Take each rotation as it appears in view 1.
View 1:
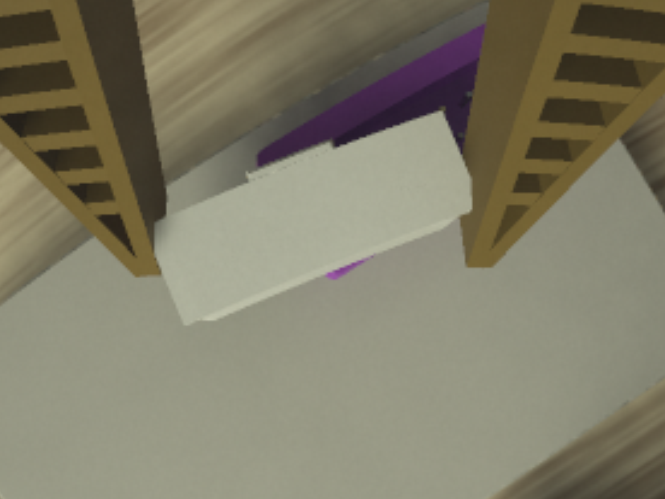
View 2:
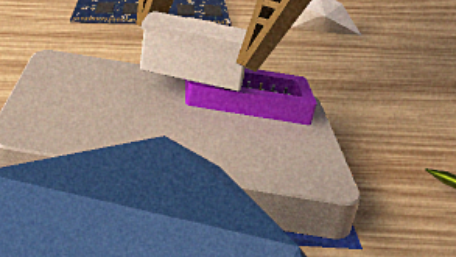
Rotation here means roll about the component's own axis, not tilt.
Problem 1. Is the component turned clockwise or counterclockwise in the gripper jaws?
Counterclockwise
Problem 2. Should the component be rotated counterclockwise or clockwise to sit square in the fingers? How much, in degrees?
Clockwise, 21°
